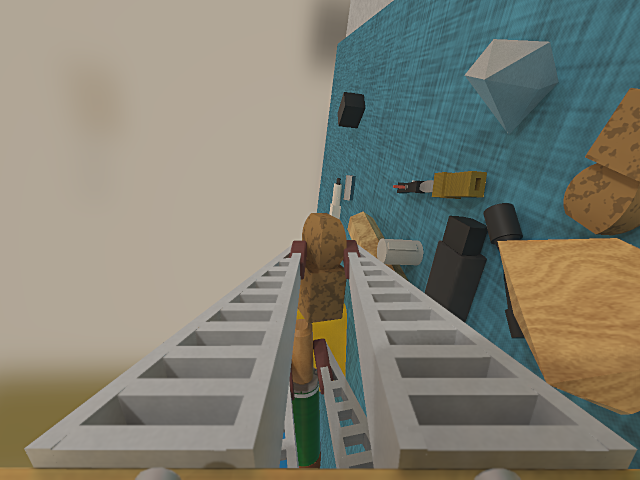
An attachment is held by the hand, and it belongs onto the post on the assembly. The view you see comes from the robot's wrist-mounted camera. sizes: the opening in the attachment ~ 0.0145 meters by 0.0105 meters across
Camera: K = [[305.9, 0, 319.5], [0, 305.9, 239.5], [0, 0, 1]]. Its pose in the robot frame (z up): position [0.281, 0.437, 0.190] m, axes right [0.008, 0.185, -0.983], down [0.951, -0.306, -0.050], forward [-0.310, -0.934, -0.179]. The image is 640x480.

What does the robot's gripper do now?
Tilt the attachment's rear end 5° left, pivoting on its leading end. Turn it 23° clockwise, as seen from its rear end. Move the attachment 7 mm left and 1 mm away from the camera. Then slide it straight on.
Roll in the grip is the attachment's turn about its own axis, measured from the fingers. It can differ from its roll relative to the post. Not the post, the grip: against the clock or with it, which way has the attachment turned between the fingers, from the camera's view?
against
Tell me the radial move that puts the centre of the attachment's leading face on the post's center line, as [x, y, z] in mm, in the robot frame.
[-0.2, -1.6, 7.0]
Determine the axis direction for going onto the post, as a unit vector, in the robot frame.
[0.85, -0.52, -0.10]
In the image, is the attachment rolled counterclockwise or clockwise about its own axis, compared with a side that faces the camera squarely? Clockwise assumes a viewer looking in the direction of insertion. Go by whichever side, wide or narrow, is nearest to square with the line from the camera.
counterclockwise
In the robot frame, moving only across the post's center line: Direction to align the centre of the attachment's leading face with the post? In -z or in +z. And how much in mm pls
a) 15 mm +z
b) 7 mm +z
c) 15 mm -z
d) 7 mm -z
b
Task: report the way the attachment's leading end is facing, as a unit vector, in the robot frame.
[0.83, -0.55, -0.01]
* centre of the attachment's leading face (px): (316, 309)
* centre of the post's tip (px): (300, 324)
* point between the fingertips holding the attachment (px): (324, 247)
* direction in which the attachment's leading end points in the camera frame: [-0.08, 0.96, 0.26]
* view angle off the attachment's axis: 62°
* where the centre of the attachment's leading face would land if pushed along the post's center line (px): (317, 324)
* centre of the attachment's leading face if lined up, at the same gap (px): (300, 309)
